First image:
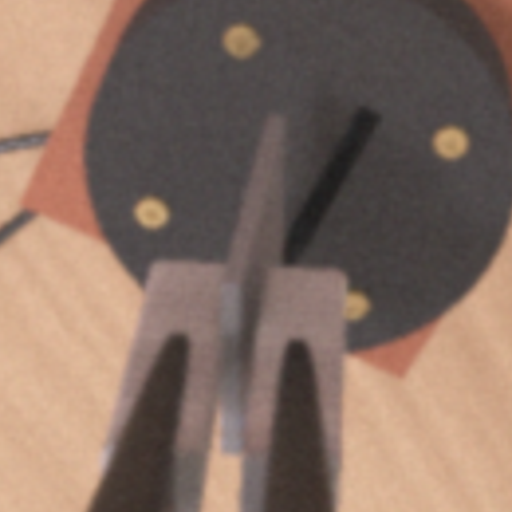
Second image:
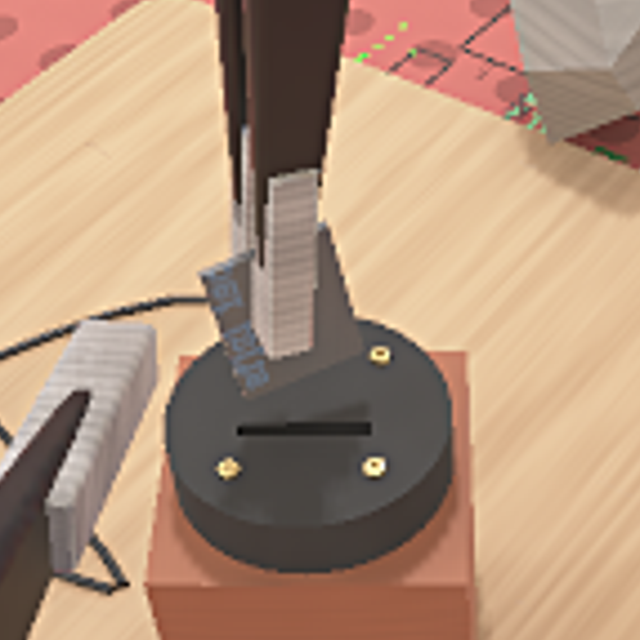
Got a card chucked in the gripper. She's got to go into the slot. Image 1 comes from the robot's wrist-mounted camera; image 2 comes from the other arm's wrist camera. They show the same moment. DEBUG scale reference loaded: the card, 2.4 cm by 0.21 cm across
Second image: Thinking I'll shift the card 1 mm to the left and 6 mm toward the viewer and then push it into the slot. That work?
No. Tilt the card's back end 7° to the right, pivoting on its leading end. Twist it 24° clockwise, as seen from its back end. Then make that move, and slide it straight in.
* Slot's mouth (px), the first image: (326, 189)
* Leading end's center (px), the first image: (275, 198)
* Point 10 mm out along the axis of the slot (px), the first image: (320, 228)
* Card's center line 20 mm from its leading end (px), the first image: (248, 302)
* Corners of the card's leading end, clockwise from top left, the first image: (268, 114), (286, 115), (282, 277), (265, 276)
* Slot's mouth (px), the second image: (304, 429)
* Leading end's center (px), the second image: (303, 373)
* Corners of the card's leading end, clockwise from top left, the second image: (242, 395), (361, 345), (365, 352), (246, 402)
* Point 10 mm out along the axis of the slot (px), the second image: (299, 392)
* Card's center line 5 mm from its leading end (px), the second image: (297, 355)
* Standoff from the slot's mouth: 8 mm
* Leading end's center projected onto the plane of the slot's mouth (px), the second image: (308, 404)
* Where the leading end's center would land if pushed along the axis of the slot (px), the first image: (281, 166)
